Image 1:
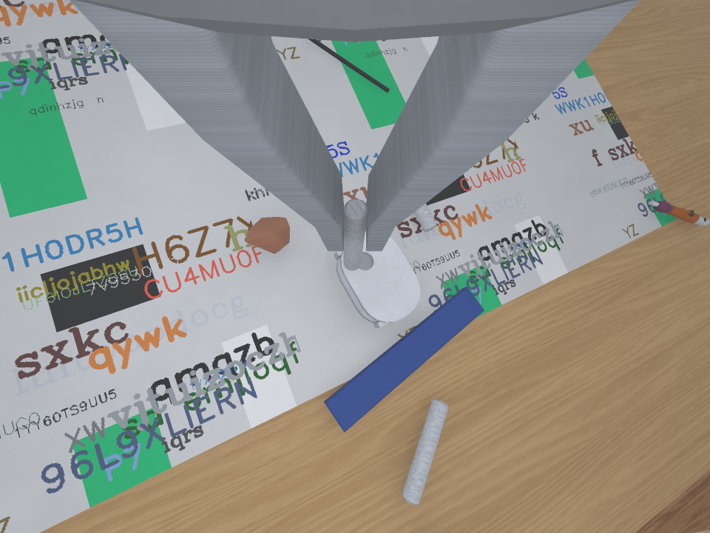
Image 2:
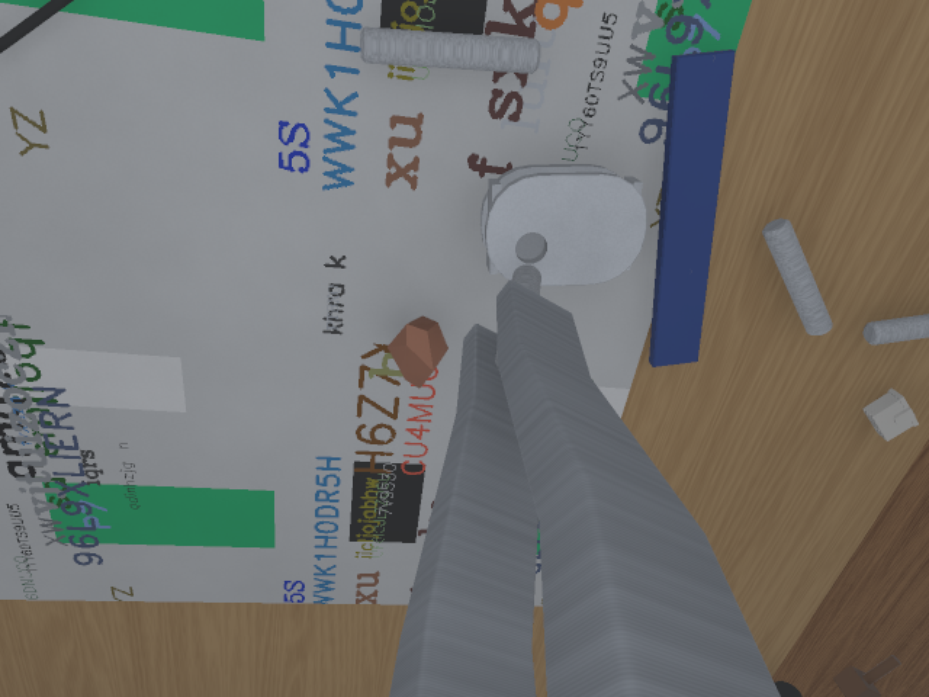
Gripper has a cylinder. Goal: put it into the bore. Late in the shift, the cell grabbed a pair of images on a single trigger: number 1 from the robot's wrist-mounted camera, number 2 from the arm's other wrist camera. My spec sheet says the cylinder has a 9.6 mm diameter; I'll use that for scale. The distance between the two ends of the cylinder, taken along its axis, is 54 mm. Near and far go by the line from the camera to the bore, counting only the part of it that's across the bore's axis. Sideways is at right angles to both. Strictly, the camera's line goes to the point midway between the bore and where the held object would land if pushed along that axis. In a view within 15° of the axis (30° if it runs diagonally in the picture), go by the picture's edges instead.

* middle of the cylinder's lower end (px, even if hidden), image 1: (352, 263)
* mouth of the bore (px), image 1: (364, 261)
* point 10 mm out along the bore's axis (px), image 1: (369, 256)
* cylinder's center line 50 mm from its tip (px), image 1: (355, 212)
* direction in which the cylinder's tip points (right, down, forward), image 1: [-0.04, 0.40, 0.92]
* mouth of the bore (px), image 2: (531, 248)
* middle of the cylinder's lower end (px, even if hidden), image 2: (527, 276)
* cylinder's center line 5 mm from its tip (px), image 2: (526, 282)
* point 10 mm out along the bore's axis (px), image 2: (537, 258)
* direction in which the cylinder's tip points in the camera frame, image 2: [0.16, -0.52, 0.84]
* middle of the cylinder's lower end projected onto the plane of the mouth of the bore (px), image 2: (524, 272)
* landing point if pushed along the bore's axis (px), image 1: (350, 265)
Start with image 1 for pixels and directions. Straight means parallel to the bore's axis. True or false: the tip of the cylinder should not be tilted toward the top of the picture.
False
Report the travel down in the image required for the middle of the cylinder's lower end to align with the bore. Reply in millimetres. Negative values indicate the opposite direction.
-2.8
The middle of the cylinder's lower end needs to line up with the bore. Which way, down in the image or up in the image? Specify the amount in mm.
up, 2.8 mm
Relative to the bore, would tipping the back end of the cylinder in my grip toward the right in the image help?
Yes
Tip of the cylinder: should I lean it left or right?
Left.
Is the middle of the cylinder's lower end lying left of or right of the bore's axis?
left
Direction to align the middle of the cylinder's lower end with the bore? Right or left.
right
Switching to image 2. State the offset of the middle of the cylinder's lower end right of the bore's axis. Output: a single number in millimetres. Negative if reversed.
-5.7
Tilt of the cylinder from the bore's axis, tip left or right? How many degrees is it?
right, 14.0 deg
